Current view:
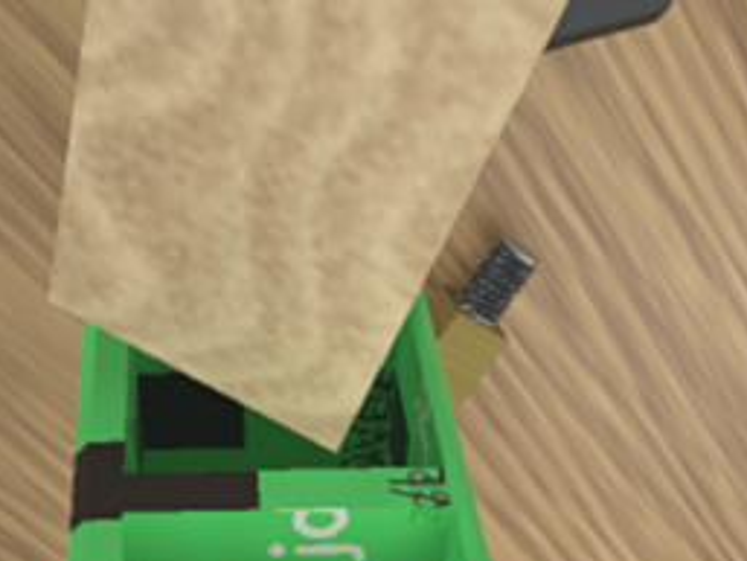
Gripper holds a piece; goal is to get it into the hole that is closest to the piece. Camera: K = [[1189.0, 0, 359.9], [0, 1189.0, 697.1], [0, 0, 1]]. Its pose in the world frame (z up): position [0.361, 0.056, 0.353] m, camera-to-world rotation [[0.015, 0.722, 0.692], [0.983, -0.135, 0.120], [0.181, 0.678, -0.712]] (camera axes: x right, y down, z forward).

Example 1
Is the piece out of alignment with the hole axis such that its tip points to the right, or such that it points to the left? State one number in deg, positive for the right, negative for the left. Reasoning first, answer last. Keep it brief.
Tip at [254, 278]
30 mm back along its center line: [316, 99]
If it were straight, that would be at [254, 52]
The difference has a component of 61.6 px to the right
At about 8.4 px/mm, that's 61.6 / 8.4 = 7.3 mm
Its tail end leans asin(7.3 / 30) = 14° that way, so its tip points to the left
So: -14
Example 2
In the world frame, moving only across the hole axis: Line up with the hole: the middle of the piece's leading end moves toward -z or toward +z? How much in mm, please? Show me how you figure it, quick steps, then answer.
Move to the right ≈ 3.2 mm, along [0.07, 0.99, 0.13]
Move further from the camera ≈ -8.4 mm, along [-0.12, 0.13, -0.98]
z: 3.2 × 0.13 + -8.4 × -0.98 = 8.6 mm
So: 8.6 mm +z
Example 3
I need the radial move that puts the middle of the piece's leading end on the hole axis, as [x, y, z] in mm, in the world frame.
[1.2, 2.0, 8.6]
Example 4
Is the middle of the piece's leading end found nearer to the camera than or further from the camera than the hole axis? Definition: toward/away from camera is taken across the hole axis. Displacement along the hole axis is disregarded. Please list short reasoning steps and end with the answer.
Tip at [254, 278], hole at [277, 373]
Gap along the axis ≈ 9.8 mm
Pushed straight in, it lands at [255, 339]
Its miss has a component of 34.1 px further from the camera
Scale that way ≈ 4.08 px/mm
Offset = 34.1 / 4.08 = 8.4 mm
So: Further
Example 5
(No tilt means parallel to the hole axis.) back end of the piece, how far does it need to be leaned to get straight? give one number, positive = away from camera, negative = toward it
+15°
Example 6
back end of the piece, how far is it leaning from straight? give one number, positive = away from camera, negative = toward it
-15°
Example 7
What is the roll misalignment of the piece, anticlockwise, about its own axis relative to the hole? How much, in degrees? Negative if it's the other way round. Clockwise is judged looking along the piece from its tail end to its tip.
-24
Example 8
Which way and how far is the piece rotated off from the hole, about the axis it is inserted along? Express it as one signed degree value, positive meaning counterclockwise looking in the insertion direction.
-24°
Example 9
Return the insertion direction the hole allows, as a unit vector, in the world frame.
[0.99, -0.06, -0.13]
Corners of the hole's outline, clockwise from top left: [129, 291], [404, 291], [445, 467], [124, 473]
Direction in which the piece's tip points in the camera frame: [-0.32, 0.41, 0.86]
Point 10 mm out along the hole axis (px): [278, 311]
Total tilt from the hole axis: 20 degrees
